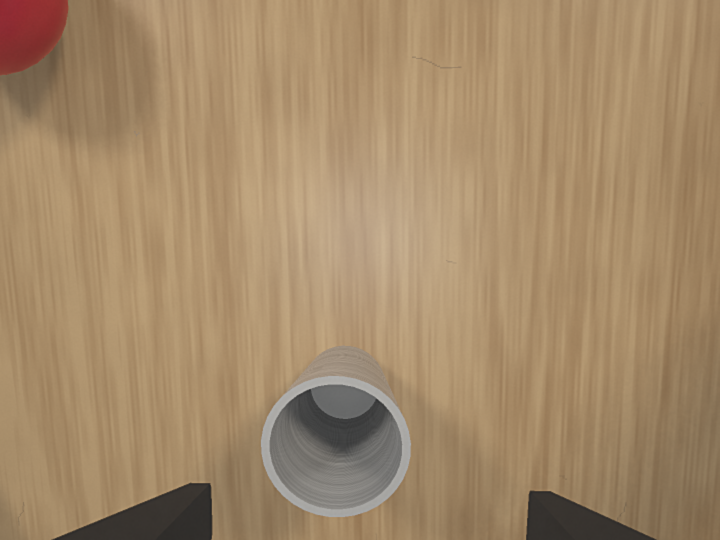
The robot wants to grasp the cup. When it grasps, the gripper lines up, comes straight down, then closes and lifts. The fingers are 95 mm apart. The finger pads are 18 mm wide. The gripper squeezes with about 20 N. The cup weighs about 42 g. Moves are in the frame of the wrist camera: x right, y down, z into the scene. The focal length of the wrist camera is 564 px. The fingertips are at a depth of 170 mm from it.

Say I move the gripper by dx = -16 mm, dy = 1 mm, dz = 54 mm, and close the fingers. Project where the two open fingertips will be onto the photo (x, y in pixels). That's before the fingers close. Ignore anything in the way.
[208, 454] and [447, 459]

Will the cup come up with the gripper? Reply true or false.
false
